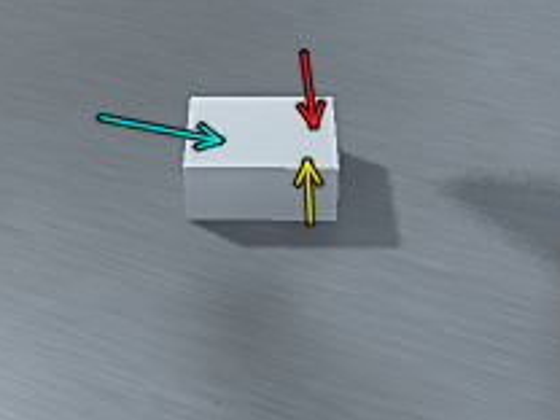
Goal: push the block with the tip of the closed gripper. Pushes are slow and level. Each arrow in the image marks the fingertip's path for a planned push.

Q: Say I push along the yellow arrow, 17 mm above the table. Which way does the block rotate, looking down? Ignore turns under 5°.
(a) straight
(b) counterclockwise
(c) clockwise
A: b
